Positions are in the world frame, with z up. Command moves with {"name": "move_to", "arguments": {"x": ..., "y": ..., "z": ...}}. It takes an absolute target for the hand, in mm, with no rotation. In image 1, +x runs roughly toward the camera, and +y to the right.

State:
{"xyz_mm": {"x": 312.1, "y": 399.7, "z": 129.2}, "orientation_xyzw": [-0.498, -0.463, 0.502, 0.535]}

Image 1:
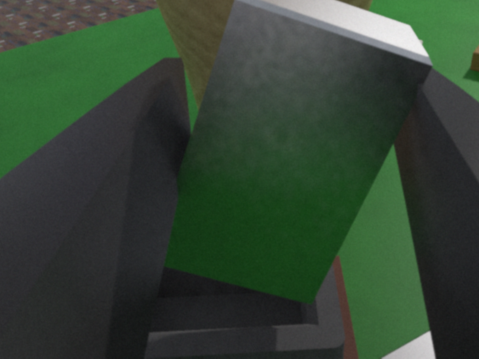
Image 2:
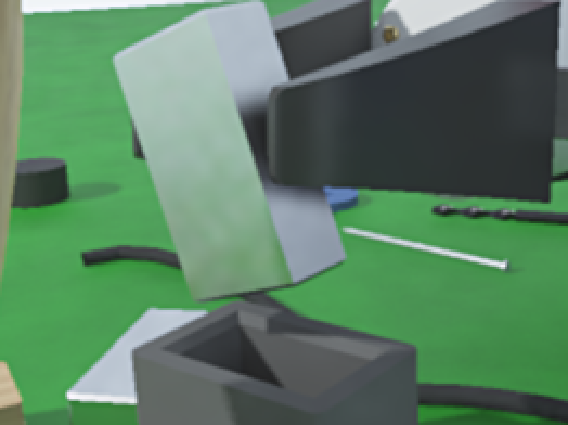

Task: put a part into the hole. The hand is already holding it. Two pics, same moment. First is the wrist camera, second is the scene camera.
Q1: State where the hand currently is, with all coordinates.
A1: {"x": 312.1, "y": 399.7, "z": 129.2}
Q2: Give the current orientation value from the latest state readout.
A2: [-0.498, -0.463, 0.502, 0.535]
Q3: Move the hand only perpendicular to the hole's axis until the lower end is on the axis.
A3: {"name": "move_to", "arguments": {"x": 307.6, "y": 396.0, "z": 129.2}}
